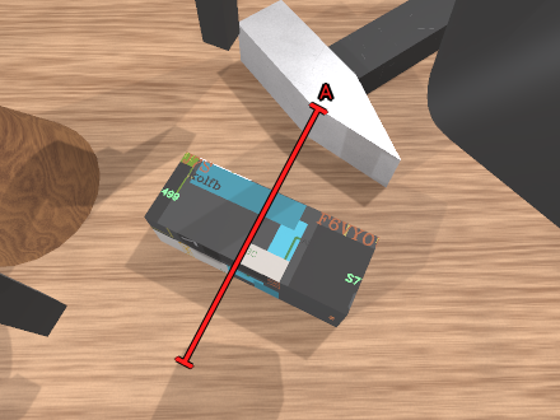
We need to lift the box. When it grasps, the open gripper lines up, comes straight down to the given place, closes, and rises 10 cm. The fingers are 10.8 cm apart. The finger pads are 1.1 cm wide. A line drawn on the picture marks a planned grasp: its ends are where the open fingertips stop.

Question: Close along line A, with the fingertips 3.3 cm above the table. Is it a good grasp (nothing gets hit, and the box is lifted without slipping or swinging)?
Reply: No.
